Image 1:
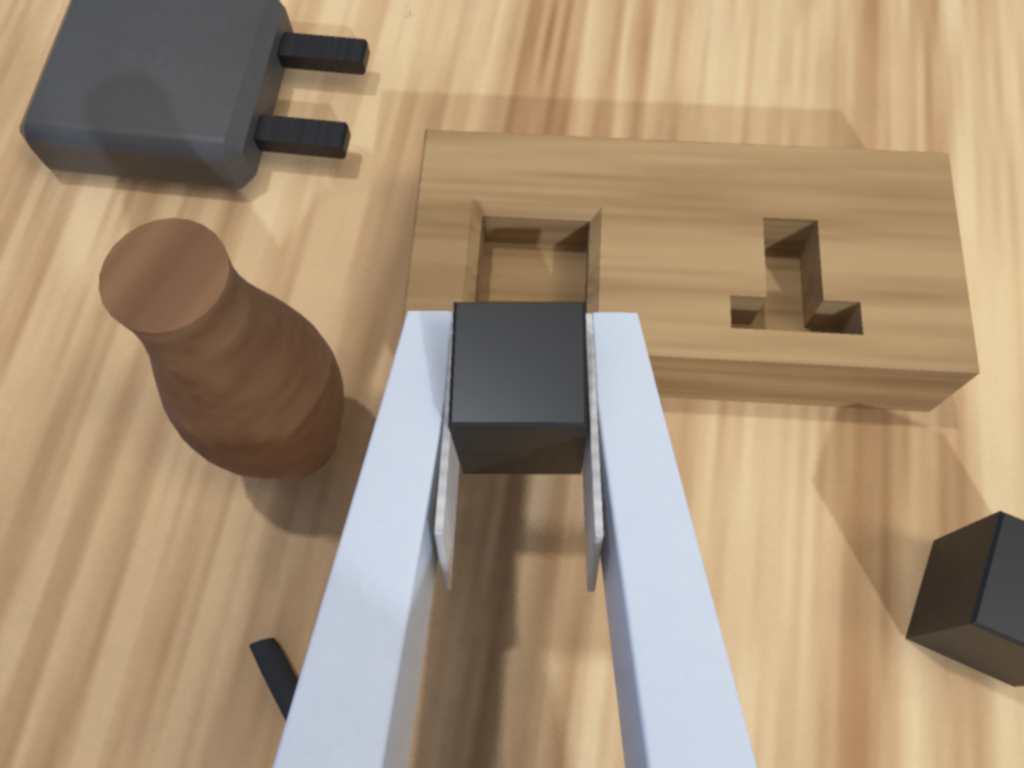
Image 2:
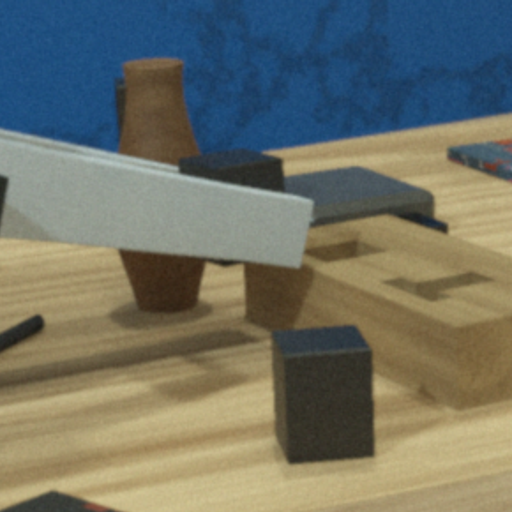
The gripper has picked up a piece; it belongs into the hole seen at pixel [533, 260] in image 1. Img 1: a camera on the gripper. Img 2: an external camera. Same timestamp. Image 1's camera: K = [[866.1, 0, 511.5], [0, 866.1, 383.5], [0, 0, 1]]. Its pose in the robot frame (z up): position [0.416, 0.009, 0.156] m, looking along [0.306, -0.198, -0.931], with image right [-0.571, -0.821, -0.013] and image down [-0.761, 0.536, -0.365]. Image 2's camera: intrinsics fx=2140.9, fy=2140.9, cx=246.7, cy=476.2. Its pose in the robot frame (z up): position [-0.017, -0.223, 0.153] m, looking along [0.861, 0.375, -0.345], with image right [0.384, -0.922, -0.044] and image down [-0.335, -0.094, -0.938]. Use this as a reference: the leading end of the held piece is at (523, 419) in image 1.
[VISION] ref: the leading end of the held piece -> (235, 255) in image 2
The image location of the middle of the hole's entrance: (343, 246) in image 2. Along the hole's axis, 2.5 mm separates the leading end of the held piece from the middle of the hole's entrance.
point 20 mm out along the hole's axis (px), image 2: (340, 168)

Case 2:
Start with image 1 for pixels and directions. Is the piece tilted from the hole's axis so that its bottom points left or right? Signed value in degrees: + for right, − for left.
+1
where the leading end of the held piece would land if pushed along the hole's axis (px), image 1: (523, 424)
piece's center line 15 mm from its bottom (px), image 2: (232, 195)

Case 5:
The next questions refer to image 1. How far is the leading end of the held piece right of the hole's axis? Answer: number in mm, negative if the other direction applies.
-1.4

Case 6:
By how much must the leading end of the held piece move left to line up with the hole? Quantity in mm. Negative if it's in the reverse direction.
-1.4
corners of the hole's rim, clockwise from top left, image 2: (289, 244), (356, 232), (397, 247), (329, 260)

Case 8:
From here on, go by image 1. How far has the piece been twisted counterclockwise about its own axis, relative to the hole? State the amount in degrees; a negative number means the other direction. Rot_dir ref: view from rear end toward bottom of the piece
+3

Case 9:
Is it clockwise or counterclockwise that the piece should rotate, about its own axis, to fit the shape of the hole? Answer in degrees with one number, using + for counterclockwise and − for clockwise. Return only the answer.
-3
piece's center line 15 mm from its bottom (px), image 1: (520, 385)
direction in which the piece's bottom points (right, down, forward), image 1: [0.04, 0.37, 0.93]
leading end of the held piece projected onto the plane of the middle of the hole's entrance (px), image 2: (236, 265)

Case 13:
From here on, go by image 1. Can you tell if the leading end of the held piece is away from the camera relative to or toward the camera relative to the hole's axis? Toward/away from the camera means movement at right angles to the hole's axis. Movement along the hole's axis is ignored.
toward

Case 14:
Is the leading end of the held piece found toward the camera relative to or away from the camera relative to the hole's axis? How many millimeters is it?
30.8 mm toward
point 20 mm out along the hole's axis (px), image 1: (534, 197)
